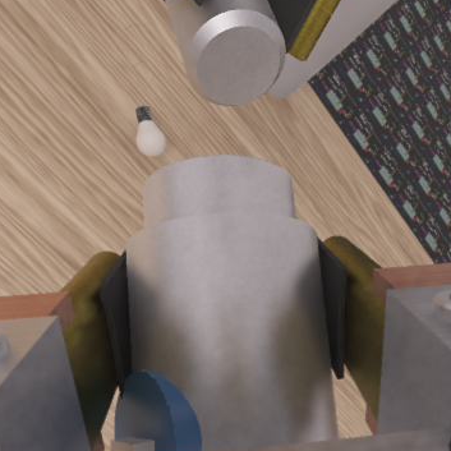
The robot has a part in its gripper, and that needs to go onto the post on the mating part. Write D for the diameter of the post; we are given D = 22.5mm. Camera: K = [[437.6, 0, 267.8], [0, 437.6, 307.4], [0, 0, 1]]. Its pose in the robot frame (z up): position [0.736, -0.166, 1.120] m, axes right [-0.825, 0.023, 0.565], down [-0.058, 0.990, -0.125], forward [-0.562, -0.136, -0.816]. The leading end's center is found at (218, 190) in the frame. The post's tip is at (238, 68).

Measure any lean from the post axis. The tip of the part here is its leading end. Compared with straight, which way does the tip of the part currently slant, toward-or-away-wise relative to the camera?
Toward the camera

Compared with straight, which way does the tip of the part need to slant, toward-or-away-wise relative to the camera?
Away from the camera

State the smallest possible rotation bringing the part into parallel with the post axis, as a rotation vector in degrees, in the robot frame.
[19, 1, 0]

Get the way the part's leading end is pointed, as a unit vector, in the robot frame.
[0.06, -1.00, -0.04]

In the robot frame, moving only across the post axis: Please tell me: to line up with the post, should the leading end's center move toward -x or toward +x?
-x

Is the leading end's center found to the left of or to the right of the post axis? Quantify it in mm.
11.4 mm left

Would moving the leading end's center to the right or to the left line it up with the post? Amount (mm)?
11.4 mm right

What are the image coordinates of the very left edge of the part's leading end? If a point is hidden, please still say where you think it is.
(147, 199)

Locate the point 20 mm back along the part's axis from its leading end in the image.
(227, 293)

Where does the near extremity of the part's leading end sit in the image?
(196, 156)

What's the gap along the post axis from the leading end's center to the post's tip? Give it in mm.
30.2 mm

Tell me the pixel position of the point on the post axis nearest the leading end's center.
(277, 174)

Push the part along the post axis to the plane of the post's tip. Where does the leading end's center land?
(187, 82)
